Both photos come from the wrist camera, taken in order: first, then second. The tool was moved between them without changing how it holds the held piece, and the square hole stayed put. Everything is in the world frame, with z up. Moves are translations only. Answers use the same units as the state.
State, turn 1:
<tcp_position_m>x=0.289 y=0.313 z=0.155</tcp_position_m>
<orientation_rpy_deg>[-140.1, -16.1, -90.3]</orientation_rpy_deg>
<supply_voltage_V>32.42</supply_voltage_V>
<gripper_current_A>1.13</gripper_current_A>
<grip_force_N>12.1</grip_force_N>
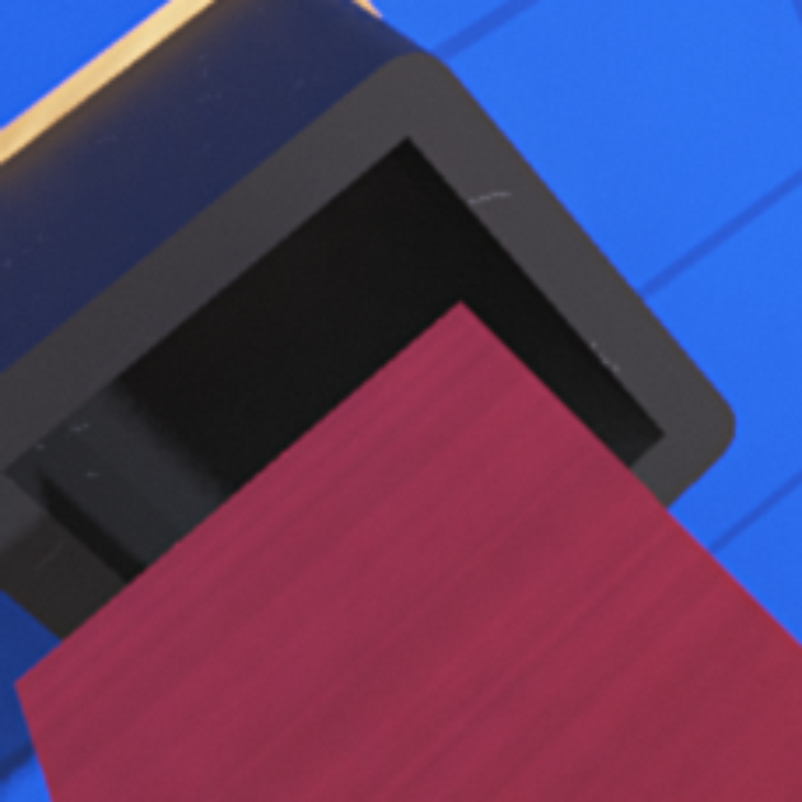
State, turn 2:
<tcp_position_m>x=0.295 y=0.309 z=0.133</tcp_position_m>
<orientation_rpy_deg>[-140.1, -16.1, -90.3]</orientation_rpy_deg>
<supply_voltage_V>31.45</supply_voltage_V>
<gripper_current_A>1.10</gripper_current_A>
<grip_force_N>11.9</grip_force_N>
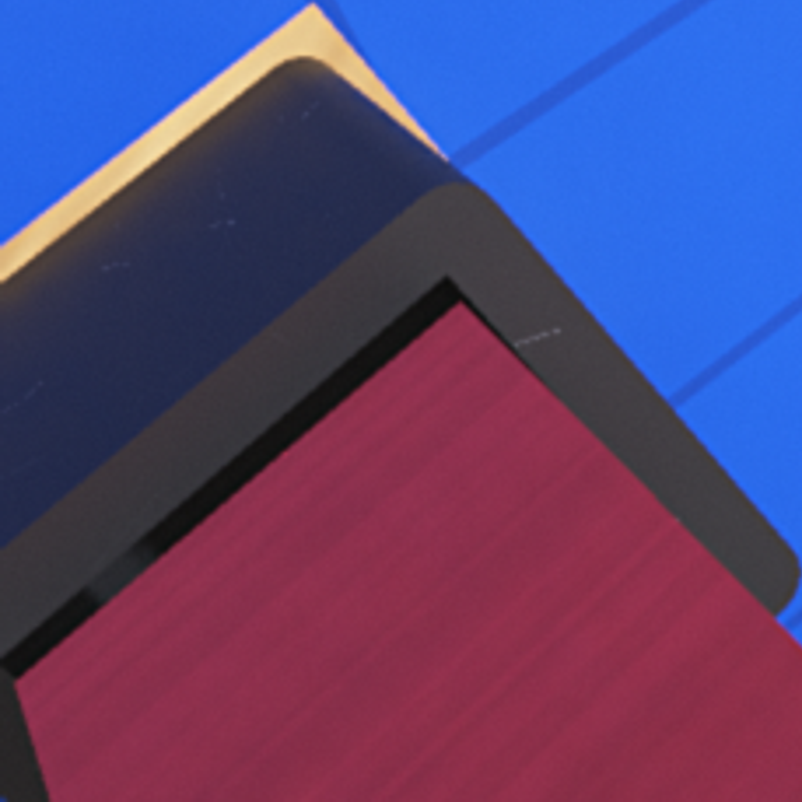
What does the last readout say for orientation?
[-140.1, -16.1, -90.3]

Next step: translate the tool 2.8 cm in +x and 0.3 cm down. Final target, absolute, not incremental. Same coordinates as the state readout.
x=0.323 y=0.309 z=0.130

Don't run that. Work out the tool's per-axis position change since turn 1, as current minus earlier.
x=0.006 y=-0.004 z=-0.022
